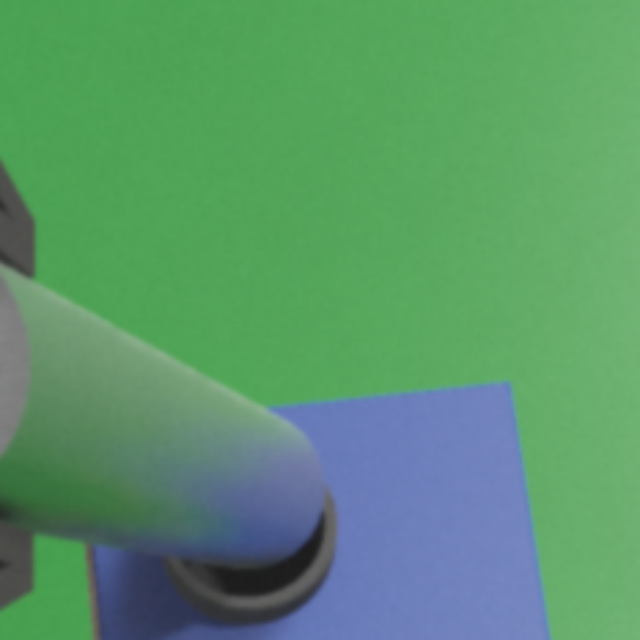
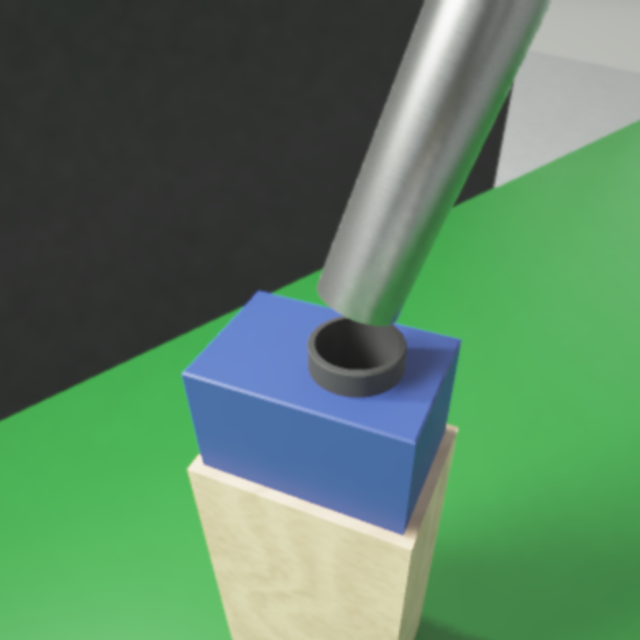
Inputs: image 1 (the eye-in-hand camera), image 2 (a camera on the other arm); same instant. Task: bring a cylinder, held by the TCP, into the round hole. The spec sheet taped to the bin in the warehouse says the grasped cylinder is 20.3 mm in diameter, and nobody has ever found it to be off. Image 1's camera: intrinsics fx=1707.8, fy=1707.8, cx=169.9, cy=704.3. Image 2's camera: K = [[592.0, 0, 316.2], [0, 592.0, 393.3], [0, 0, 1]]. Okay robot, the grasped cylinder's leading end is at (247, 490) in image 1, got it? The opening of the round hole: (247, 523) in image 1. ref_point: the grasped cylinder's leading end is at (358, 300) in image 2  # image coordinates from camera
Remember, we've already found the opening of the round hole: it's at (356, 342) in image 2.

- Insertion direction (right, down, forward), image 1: [0.04, 0.24, 0.97]
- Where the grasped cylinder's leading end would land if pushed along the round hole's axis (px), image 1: (247, 522)
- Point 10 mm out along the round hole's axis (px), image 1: (248, 497)
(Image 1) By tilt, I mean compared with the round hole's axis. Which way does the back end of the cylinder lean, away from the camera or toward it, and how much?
Toward the camera, 16 degrees.
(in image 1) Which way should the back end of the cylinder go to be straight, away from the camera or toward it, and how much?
Away from the camera, 16 degrees.
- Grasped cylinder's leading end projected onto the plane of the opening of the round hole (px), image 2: (356, 342)
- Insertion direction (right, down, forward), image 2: [0.02, 0.73, 0.68]
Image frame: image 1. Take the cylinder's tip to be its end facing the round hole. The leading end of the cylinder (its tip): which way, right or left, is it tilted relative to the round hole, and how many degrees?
Right, 14°
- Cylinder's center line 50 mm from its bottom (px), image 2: (457, 70)
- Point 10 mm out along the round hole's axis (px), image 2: (357, 308)
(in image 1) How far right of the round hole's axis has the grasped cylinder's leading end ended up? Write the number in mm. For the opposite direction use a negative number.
0.0
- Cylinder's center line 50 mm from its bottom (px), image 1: (125, 448)
